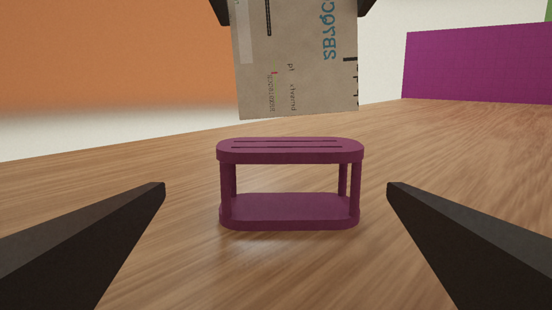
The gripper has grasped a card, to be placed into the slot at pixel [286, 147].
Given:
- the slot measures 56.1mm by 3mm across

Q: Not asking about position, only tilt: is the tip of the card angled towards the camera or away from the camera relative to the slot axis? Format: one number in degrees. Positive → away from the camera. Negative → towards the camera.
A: 0

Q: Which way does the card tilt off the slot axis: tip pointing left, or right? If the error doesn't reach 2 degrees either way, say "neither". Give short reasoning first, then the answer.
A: Tip at (299,115)
30 mm back along its center line: (295,45)
If it were straight, that would be at (300,45)
The difference has a component of 5.1 px left
At about 2.33 px/mm, that's 5.1 / 2.33 = 2.2 mm
Its rear end leans asin(2.2 / 30) = 4° that way, so its tip points right
So: Right

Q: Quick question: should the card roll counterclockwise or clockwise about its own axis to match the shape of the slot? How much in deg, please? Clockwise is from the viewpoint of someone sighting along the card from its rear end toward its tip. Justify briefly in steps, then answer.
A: Across its tip, its midline runs from (242,120) to (355,110)
Matched to the slot, that would run from (242,119) to (356,111)
So it's rolled about 2° counterclockwise
So: Clockwise, 2 degrees
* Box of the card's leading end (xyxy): [242, 110, 355, 120]
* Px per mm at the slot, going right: 2.0
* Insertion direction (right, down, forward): [0.00, 0.97, 0.24]
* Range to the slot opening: 16.9 cm
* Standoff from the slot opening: 17.6 mm
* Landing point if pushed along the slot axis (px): (298,153)
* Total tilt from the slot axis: 4 degrees
